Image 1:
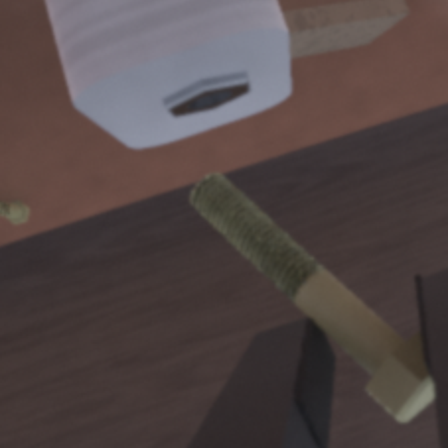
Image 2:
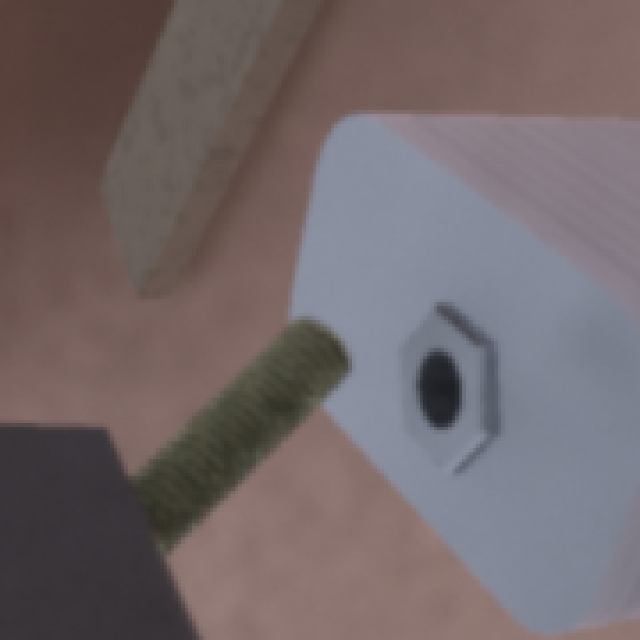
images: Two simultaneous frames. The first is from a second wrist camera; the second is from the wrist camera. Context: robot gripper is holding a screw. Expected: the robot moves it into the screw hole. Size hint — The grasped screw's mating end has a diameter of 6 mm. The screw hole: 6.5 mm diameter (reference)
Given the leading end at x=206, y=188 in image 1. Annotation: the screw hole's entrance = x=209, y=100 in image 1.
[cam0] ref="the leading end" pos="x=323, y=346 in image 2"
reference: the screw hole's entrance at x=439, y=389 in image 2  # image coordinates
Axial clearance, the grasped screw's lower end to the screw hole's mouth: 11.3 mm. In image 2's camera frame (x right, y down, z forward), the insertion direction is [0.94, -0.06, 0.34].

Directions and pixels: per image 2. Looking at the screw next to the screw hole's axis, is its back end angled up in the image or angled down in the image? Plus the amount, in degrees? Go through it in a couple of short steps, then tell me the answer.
Leading end at x=323, y=346
10 mm back along its center line: x=237, y=431
If it were straight, that would be at x=203, y=354
The difference has a component of 78.9 px down in the image
At about 13.94 px/mm, that's 78.9 / 13.94 = 5.7 mm
Its back end leans asin(5.7 / 10) = 35° that way, so its leading end points up in the image
Answer: Down, 35°
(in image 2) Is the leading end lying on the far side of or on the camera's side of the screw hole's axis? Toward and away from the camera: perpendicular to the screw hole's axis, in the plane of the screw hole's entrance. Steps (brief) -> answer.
Image 2: leading end at x=323, y=346, screw hole at x=439, y=389
Image 1: leading end at x=206, y=188, screw hole at x=209, y=100
Let g be the gap along the axis, d the offset away from image 2's camera, and s the offset downward in image 2
s ≈ -4.0 mm
In image 2 it looks 8.4 mm out along the axis: 0.82 g + 0.57 d + 0.01 s = 8.4
In image 1 it looks -4.2 mm across the axis (right is positive): 0.56 d + 0.83 s = -4.2
Solving: g = 11.4 mm, d = -1.6 mm
Answer: Camera's side
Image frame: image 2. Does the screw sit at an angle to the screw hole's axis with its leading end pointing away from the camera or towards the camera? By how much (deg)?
Away, 6°
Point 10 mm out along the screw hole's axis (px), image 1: x=232, y=168
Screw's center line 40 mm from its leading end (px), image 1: x=423, y=389
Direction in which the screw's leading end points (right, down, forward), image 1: [-0.71, -0.59, 0.38]
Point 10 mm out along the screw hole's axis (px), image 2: x=331, y=399
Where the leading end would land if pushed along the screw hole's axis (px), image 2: x=446, y=337
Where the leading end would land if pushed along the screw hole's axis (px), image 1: x=181, y=111
